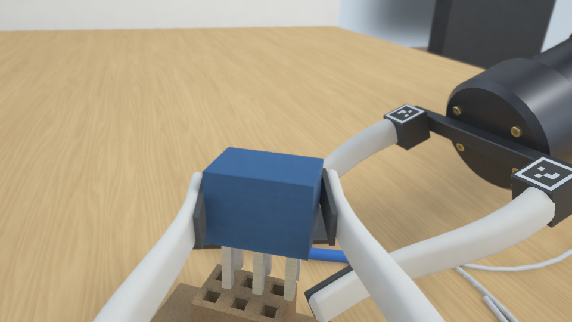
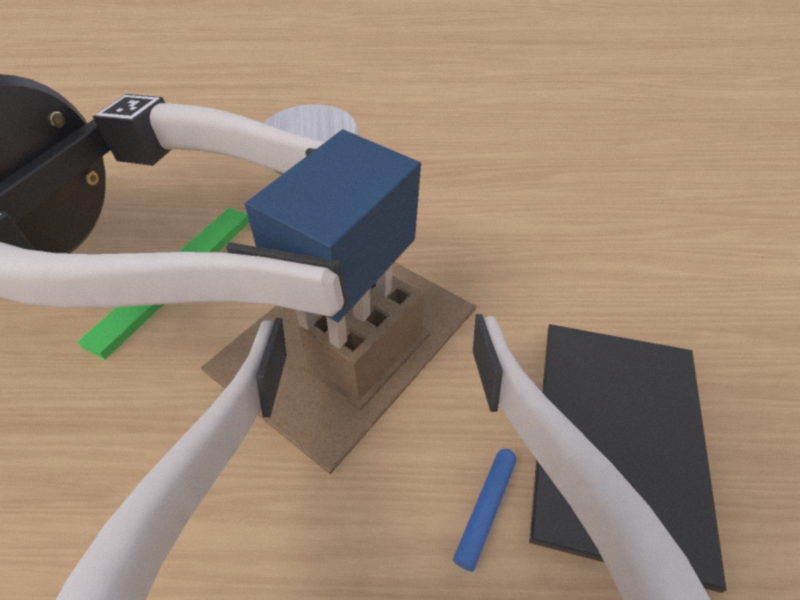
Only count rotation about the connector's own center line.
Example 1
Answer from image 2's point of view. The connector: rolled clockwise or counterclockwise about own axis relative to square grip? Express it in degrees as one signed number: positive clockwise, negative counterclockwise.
15
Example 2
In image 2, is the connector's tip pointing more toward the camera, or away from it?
away
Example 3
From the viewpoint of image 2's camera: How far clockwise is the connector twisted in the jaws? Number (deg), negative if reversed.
15
